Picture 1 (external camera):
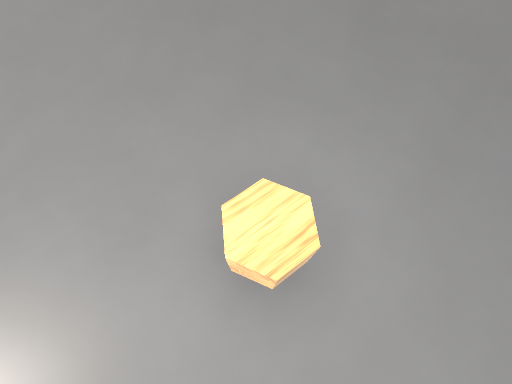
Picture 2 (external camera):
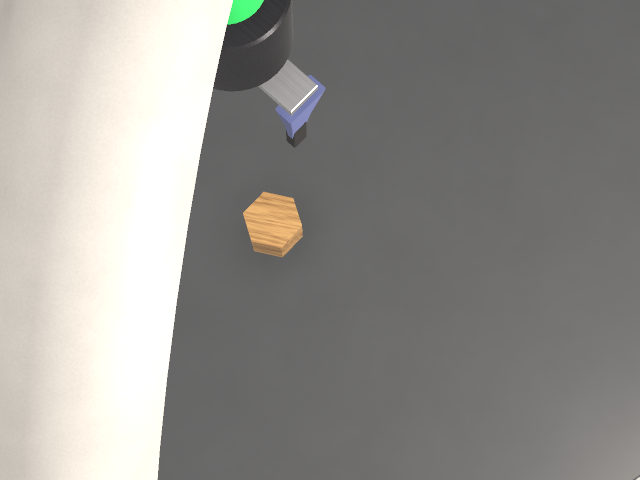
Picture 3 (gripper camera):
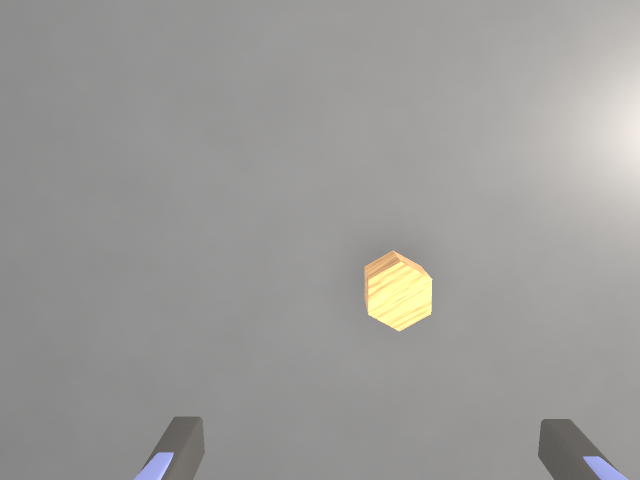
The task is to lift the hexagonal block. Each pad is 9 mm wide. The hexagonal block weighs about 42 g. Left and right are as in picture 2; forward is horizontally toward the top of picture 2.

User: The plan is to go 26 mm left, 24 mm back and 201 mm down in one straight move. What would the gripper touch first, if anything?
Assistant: The hexagonal block
